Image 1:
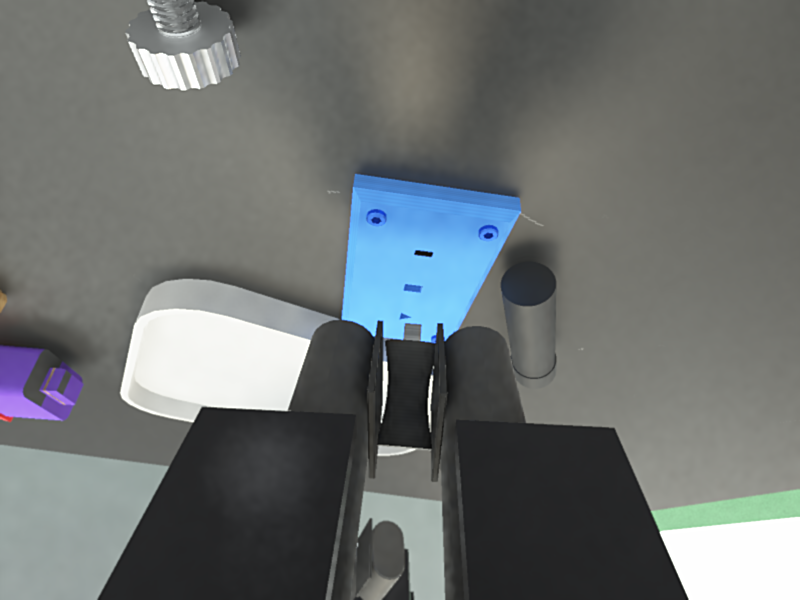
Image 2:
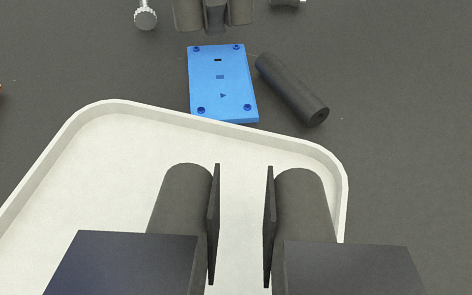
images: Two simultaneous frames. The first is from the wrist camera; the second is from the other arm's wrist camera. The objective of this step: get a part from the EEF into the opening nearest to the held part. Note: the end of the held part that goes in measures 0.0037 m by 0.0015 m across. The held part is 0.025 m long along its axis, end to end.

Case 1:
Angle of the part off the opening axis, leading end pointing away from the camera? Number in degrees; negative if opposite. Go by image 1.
-13
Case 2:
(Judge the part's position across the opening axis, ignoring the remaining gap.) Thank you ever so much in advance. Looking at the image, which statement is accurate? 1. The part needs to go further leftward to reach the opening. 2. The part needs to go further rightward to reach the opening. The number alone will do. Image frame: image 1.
2
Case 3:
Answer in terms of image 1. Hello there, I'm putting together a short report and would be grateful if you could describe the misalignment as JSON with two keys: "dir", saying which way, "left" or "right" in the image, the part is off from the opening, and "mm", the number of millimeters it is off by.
{"dir": "left", "mm": 2}
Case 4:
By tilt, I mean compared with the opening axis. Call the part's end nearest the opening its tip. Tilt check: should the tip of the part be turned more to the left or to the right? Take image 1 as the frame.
left
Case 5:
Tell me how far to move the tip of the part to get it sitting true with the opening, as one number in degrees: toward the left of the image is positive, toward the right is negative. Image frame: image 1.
2°
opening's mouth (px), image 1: [423, 253]
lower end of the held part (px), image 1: [413, 324]
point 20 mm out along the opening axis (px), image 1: [421, 329]
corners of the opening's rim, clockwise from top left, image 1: [415, 249], [433, 252], [431, 257], [414, 255]
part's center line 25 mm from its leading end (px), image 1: [403, 445]
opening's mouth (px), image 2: [217, 59]
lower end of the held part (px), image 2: [214, 34]
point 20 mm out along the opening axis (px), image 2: [217, 30]
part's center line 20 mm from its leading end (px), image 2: [214, 7]
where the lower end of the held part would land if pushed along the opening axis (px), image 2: [215, 61]
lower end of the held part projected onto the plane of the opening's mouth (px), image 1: [415, 256]
